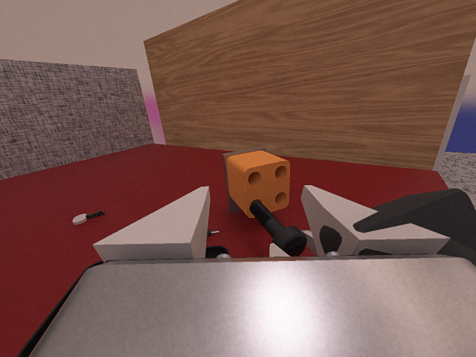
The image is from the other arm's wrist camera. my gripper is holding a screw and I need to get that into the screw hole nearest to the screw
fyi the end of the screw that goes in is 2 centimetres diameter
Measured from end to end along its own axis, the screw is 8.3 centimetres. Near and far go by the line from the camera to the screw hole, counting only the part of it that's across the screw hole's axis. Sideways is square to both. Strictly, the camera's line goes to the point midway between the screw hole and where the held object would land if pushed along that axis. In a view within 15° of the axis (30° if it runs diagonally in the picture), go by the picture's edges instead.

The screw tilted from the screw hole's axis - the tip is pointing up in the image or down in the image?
up
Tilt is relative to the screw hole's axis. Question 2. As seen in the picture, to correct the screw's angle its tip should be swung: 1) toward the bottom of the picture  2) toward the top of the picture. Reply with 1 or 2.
1
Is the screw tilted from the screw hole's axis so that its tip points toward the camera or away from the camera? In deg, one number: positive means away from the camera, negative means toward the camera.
-5.9
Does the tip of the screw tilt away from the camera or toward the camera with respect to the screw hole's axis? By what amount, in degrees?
5.9° toward
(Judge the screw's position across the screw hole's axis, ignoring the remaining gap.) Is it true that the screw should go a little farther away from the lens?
Yes
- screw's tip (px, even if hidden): (255, 206)
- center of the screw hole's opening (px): (256, 205)
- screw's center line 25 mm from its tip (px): (264, 217)
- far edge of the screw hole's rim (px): (259, 209)
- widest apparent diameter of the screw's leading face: 13 px
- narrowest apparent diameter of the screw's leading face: 9 px
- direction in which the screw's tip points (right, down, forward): [-0.41, -0.42, 0.81]
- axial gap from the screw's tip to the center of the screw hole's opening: 12.2 mm
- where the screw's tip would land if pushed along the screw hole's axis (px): (251, 202)
